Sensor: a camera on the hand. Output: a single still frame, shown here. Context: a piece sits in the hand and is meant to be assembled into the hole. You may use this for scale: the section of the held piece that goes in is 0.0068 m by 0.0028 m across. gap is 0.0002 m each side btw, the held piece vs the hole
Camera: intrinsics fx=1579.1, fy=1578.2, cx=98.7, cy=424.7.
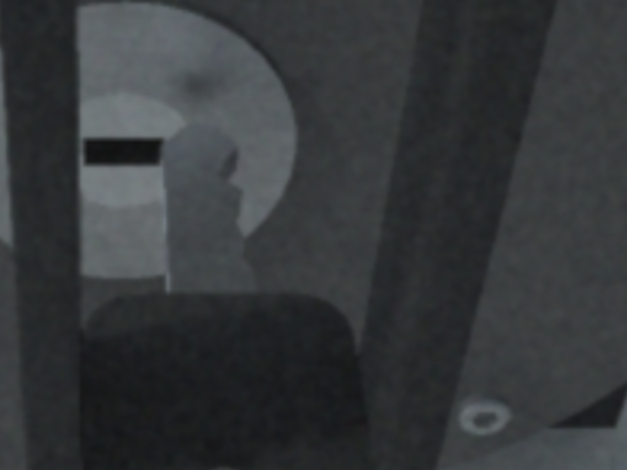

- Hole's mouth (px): [123, 151]
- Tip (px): [199, 135]
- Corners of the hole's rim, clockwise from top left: [82, 137], [164, 137], [163, 165], [82, 165]
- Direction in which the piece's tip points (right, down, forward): [-0.01, -0.76, 0.65]
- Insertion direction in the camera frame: [0.00, -0.74, 0.67]
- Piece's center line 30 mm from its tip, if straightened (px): [216, 388]
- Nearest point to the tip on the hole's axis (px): [123, 176]
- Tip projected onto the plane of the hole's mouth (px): [197, 111]
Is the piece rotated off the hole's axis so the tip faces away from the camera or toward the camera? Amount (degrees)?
Toward, 1 degree
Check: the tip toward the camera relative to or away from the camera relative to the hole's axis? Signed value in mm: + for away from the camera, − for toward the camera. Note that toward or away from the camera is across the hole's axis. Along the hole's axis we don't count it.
-4.0
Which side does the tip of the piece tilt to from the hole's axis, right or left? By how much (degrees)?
Left, 1 degree
